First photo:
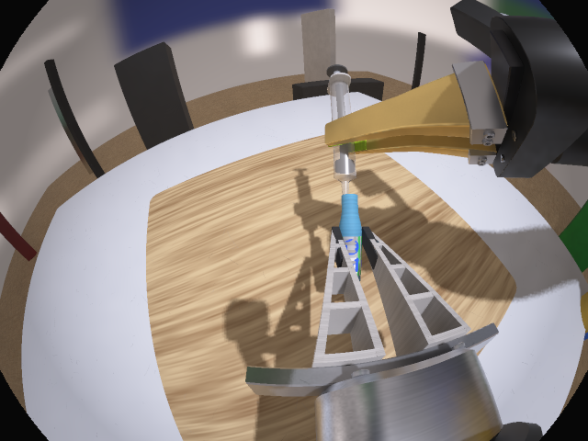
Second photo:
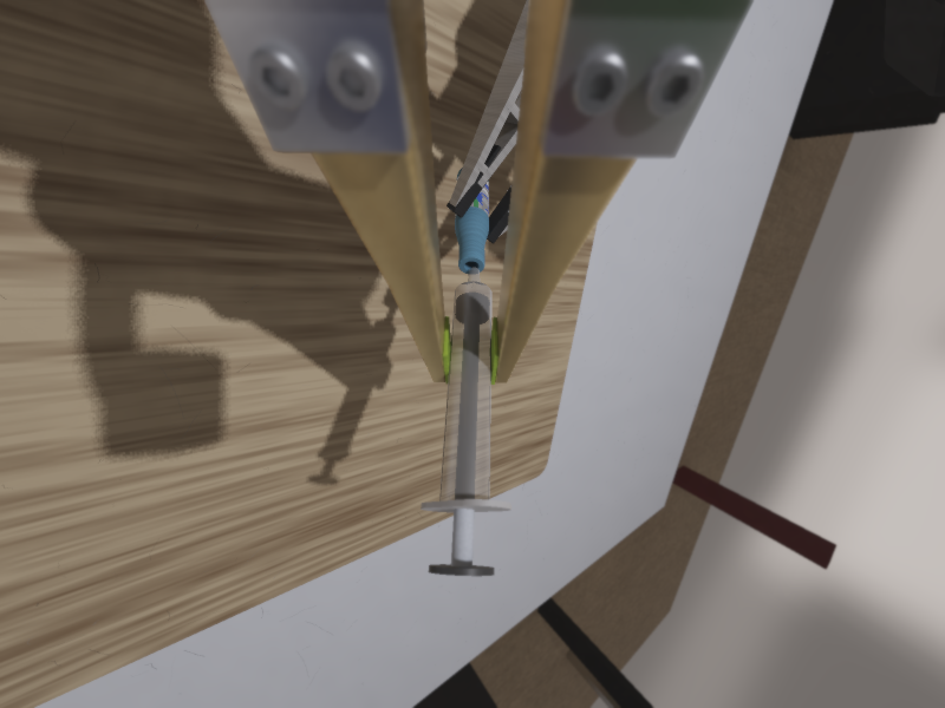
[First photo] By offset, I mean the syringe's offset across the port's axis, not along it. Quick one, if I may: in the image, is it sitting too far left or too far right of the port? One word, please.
left
